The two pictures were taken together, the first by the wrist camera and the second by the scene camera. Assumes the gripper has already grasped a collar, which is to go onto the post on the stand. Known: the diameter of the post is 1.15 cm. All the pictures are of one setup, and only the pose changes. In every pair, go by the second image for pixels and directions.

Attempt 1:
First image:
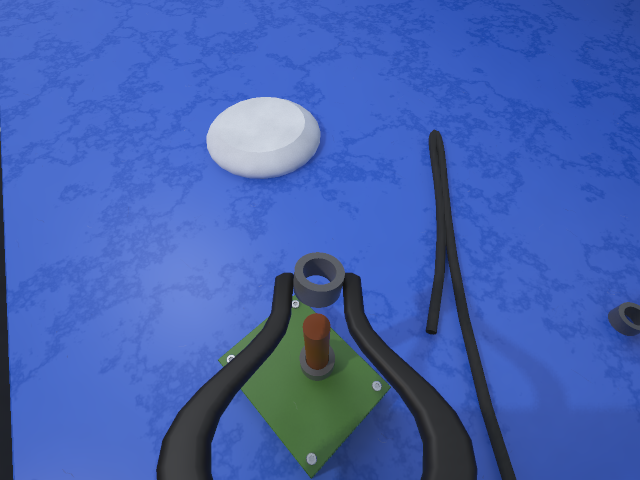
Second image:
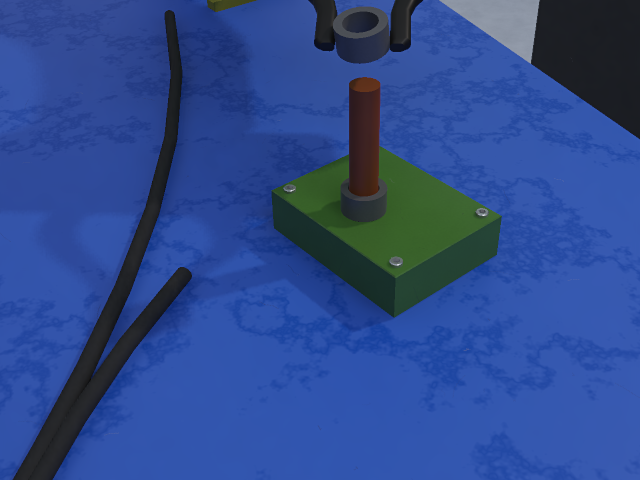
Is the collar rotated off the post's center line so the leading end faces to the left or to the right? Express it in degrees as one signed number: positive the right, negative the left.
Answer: 6

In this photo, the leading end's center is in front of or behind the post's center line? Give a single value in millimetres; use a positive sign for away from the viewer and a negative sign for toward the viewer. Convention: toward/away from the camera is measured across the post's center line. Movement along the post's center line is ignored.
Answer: -8.4

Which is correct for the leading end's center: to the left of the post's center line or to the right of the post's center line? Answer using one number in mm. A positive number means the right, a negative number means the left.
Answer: -0.5

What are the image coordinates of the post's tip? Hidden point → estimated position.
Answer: (364, 84)

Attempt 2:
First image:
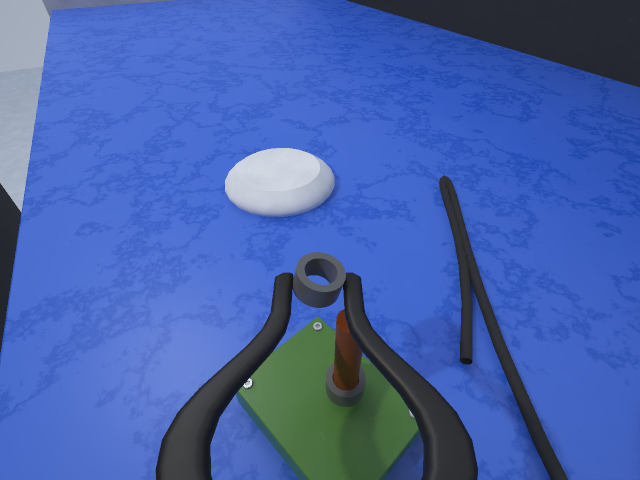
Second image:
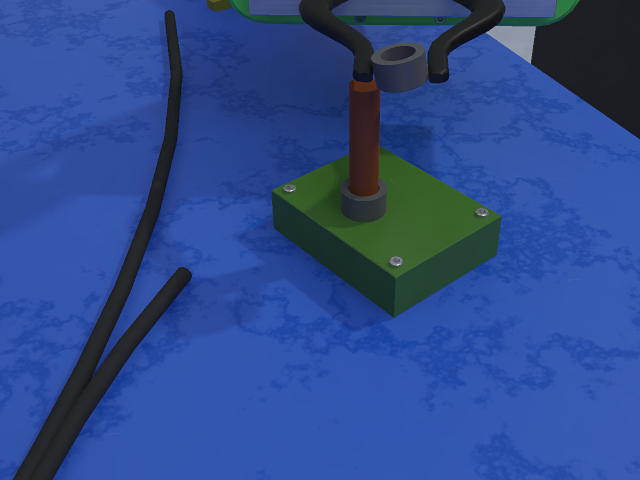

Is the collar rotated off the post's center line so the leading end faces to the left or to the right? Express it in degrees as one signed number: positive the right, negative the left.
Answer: 11

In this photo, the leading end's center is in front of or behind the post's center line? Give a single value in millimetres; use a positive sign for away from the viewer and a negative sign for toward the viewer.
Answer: -10.2

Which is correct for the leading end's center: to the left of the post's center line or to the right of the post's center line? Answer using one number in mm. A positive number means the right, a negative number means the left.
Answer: 13.2

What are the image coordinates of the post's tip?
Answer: (364, 84)

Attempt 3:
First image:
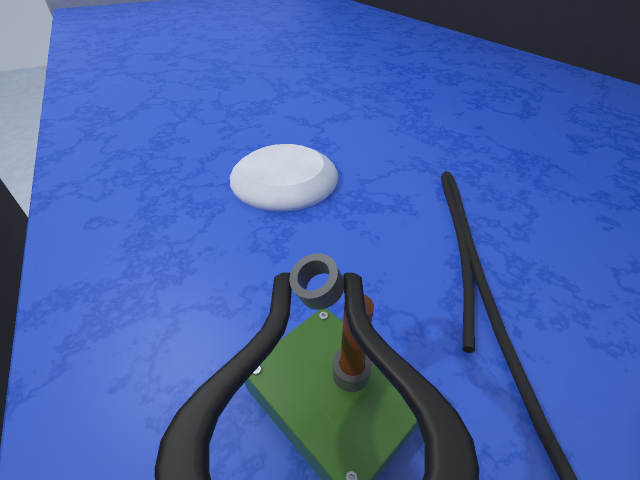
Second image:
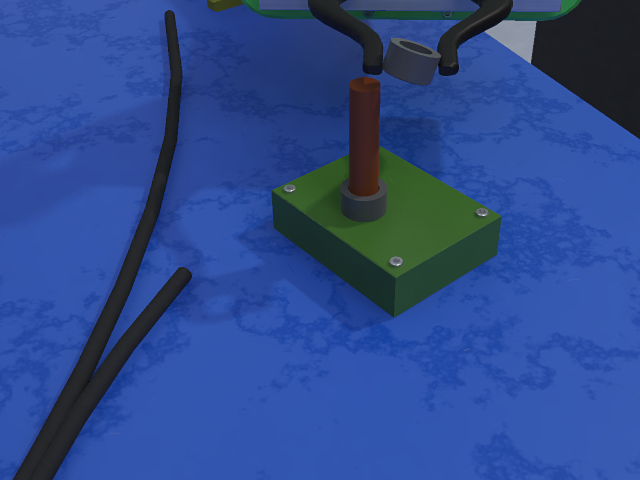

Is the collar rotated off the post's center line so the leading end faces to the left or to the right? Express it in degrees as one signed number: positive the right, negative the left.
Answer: -17

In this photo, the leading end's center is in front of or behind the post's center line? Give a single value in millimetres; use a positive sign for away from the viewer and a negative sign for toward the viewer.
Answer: -4.0

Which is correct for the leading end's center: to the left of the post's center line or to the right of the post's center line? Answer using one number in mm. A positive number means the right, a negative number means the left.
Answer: 14.5

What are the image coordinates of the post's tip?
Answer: (364, 84)
